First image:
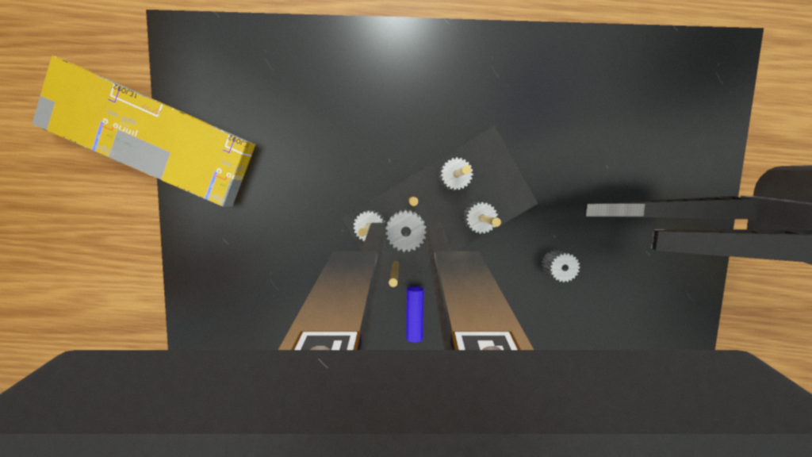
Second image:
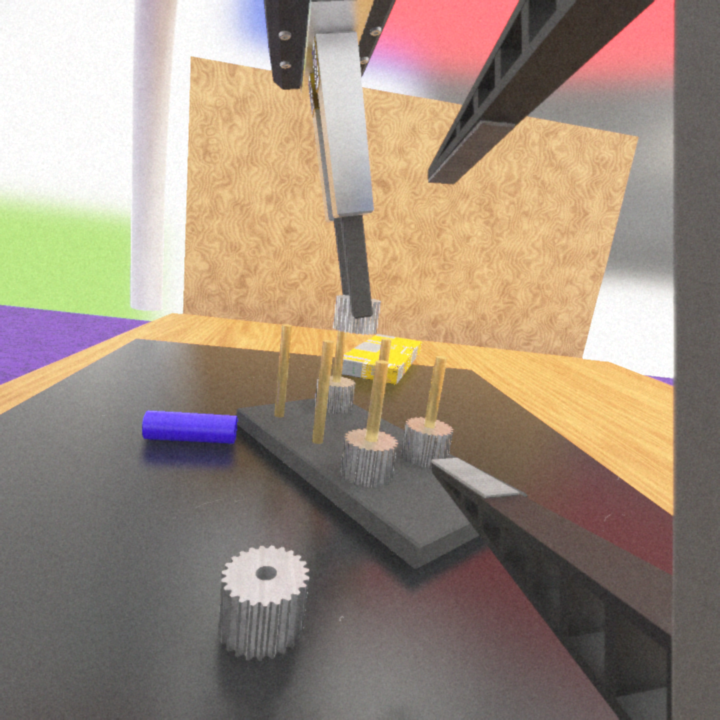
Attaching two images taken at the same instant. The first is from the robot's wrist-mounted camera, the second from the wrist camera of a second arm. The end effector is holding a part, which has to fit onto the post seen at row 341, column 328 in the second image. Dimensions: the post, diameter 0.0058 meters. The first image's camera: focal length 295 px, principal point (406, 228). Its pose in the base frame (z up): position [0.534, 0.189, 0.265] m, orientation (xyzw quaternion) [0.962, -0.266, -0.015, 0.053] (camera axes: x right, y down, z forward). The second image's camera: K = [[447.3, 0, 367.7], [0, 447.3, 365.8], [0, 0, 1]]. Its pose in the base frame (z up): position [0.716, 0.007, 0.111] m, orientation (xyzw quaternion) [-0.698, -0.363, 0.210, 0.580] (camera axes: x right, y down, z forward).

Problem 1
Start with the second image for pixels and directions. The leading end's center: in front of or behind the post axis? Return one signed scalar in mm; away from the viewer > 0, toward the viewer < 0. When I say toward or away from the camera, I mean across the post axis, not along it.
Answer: 28.2

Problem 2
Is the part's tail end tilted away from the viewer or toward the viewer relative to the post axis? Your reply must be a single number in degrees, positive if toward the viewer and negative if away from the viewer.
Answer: 0
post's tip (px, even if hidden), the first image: (444, 252)
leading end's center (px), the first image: (406, 228)
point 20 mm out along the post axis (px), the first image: (448, 259)
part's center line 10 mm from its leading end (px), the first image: (406, 230)
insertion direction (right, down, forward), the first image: [0.00, -0.11, 0.99]
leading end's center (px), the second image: (354, 330)
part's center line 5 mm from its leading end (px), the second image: (355, 321)
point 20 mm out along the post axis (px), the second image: (332, 302)
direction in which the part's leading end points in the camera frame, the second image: [-0.13, 0.96, 0.24]
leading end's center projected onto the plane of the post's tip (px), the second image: (354, 334)
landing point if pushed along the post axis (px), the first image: (406, 227)
